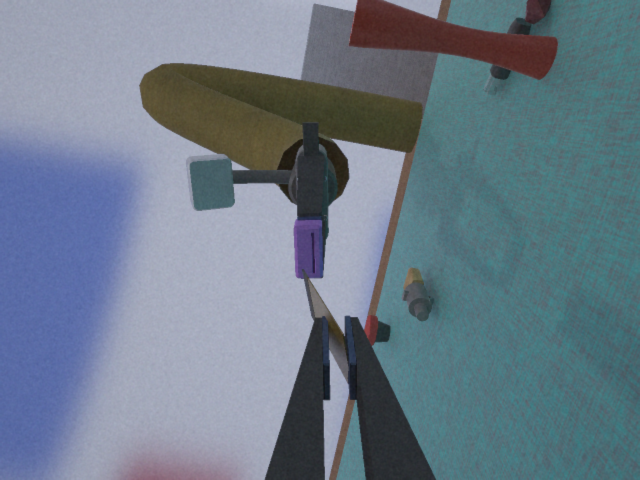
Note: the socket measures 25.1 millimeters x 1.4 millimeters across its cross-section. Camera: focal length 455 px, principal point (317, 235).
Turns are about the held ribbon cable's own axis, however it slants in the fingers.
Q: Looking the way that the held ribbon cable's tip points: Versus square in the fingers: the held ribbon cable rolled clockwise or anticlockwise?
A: anticlockwise
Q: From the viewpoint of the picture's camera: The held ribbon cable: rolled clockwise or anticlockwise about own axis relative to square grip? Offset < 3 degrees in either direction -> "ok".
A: anticlockwise
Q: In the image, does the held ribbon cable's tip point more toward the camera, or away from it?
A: away
